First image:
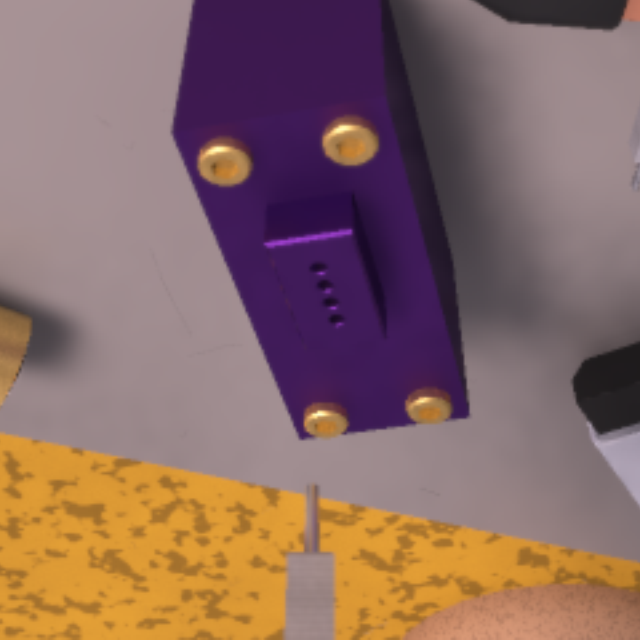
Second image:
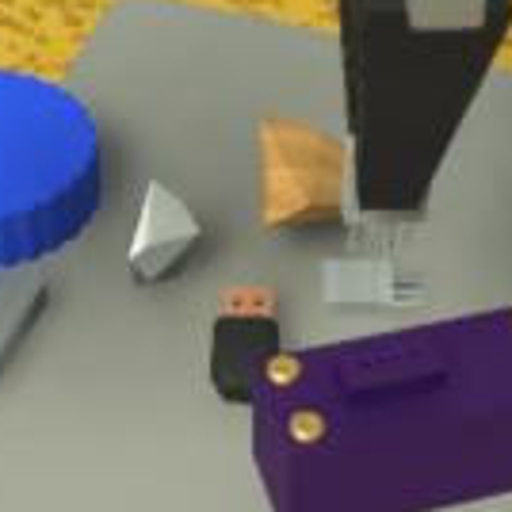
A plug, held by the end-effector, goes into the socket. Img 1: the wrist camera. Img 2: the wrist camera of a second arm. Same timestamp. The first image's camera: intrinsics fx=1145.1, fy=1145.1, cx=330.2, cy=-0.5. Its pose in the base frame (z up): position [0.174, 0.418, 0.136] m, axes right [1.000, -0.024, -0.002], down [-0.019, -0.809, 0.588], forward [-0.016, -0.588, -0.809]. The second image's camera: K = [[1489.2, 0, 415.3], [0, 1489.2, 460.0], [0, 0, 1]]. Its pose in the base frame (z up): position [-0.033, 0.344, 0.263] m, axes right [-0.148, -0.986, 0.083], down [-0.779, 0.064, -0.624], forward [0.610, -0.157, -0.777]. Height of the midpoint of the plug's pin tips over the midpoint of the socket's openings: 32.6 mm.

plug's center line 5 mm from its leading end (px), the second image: (382,226)
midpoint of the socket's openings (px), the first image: (327,295)
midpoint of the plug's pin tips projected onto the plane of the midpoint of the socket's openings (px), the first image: (316,271)
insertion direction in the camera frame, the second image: [-0.08, 0.62, 0.78]
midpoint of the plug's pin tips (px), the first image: (312,514)
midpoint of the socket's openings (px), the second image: (390,357)
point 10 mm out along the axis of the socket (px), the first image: (327,359)

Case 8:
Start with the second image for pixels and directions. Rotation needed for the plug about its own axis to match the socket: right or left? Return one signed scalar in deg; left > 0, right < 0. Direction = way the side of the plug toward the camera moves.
-13
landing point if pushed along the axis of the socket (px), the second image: (369,363)

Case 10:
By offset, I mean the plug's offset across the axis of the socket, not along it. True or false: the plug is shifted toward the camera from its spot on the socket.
True
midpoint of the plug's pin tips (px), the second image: (379,245)
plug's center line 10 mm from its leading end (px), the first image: (311,612)
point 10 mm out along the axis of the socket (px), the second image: (394,323)
